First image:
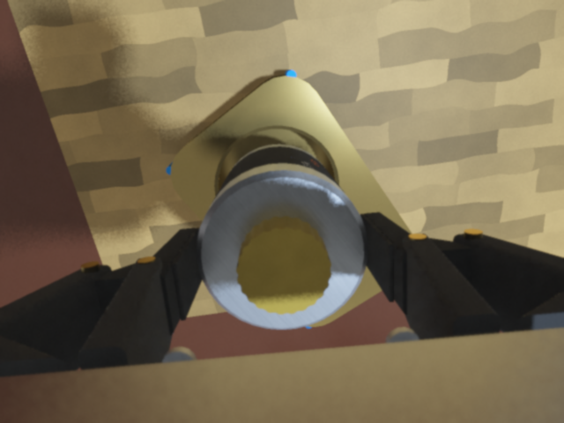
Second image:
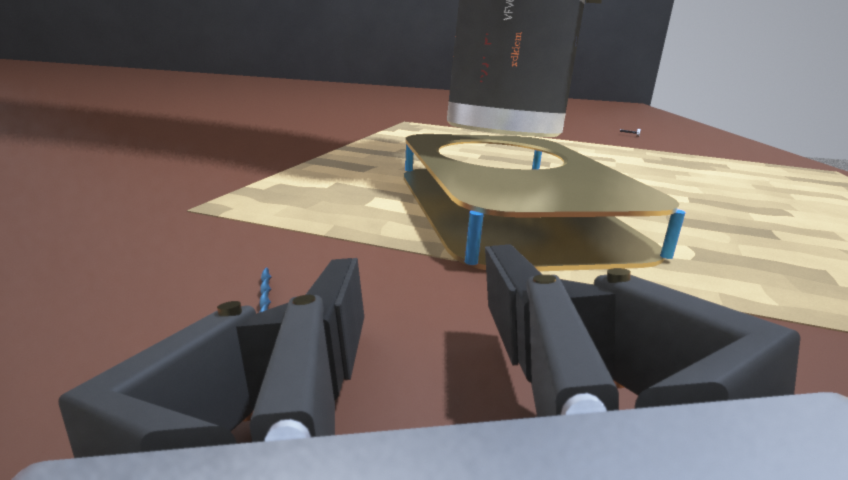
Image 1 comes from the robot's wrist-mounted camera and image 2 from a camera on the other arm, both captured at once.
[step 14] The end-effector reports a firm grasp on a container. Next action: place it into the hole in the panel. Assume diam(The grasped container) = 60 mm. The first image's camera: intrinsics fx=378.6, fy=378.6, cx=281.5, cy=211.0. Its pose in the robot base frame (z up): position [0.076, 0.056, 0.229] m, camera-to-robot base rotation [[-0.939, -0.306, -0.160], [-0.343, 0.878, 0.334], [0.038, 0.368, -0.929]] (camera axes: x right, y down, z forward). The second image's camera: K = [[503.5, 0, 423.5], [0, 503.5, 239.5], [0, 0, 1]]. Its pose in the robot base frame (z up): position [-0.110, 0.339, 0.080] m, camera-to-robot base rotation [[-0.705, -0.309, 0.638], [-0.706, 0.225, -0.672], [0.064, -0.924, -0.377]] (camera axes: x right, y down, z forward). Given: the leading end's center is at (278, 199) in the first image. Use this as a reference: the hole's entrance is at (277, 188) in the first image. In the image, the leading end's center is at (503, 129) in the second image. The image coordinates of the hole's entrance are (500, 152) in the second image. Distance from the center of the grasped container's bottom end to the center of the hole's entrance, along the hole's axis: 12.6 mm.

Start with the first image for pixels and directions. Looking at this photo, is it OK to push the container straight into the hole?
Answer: Not yet. Tilt the container's tail end 5° away from the viewer, pivoting on its leading end. Then push it straight in.
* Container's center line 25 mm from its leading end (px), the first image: (279, 213)
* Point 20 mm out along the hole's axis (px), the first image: (278, 200)
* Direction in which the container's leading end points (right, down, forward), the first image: [-0.03, -0.29, 0.96]
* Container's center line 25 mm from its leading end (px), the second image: (509, 79)
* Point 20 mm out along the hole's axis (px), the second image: (505, 114)
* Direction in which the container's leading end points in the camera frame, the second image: [-0.09, 0.95, 0.30]
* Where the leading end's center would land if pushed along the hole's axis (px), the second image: (500, 153)
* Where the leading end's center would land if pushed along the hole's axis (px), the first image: (277, 192)
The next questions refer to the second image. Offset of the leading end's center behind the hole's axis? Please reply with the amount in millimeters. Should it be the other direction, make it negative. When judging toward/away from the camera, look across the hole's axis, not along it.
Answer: -2
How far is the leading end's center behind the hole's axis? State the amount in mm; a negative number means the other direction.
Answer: -2
